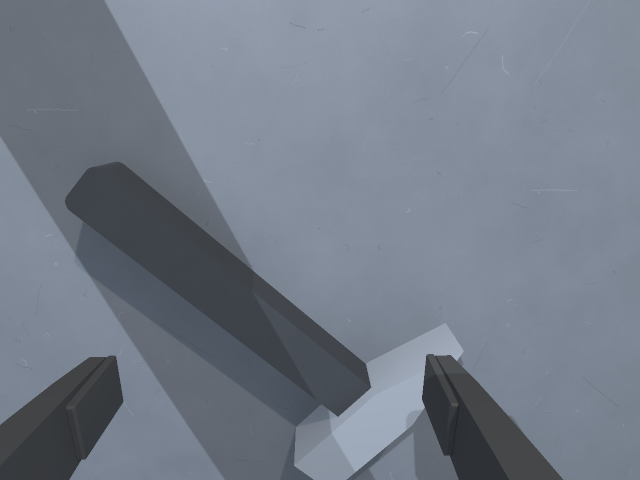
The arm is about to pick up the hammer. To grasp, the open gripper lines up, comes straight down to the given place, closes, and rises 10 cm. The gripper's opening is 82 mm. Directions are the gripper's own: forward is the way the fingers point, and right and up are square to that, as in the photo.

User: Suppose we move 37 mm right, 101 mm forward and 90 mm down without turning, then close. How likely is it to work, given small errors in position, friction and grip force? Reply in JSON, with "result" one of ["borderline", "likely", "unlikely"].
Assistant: {"result": "likely"}

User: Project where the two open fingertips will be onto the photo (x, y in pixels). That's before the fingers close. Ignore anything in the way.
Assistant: (286, 400) and (426, 399)

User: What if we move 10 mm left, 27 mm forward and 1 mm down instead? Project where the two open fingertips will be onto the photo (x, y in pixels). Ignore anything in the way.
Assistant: (127, 330) and (372, 329)

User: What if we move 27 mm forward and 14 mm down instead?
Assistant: (161, 364) and (399, 363)

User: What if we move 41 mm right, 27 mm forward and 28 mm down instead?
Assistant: (281, 396) and (507, 395)

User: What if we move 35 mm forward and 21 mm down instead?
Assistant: (171, 368) and (393, 366)

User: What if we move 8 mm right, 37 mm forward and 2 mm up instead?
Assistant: (189, 309) and (418, 308)

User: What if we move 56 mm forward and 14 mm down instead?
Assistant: (187, 323) and (384, 322)

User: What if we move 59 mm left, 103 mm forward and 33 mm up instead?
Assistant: (85, 189) and (254, 190)
